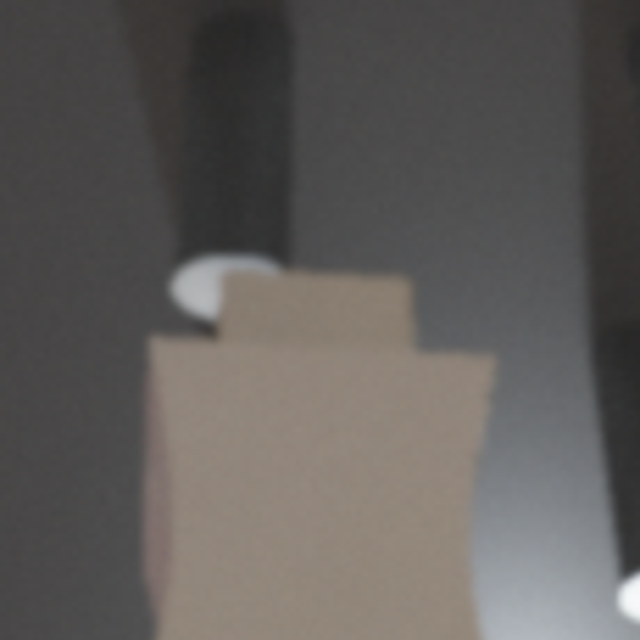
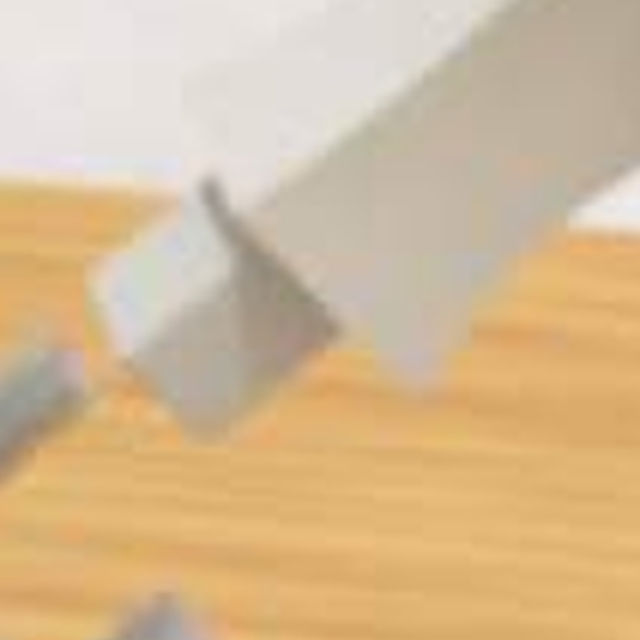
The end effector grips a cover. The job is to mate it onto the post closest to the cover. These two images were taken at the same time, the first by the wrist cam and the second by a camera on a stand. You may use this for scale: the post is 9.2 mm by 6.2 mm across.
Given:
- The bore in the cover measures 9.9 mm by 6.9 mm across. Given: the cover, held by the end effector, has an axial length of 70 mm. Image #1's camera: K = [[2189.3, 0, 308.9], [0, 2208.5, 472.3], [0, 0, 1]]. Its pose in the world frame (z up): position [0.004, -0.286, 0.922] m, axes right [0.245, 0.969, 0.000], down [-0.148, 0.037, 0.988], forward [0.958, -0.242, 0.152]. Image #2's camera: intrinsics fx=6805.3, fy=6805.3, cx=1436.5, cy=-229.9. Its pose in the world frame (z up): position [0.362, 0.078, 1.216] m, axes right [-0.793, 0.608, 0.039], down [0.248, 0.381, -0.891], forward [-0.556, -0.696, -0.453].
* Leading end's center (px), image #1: (311, 329)
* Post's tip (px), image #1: (232, 288)
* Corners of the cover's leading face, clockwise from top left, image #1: (220, 265), (412, 276), (397, 389), (214, 379)
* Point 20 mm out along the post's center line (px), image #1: (225, 474)
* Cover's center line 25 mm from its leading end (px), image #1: (311, 576)
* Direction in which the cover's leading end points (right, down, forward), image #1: [0.00, -0.70, 0.71]
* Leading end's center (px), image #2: (145, 363)
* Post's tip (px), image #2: (72, 364)
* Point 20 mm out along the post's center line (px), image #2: (272, 196)
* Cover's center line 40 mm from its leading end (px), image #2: (550, 27)
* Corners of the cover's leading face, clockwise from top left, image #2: (81, 276), (172, 366), (209, 451), (116, 359)
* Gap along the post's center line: 5 mm
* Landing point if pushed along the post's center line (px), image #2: (93, 406)
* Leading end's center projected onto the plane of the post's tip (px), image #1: (311, 284)
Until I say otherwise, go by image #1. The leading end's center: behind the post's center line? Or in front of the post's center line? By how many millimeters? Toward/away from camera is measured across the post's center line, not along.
In front, 1 mm
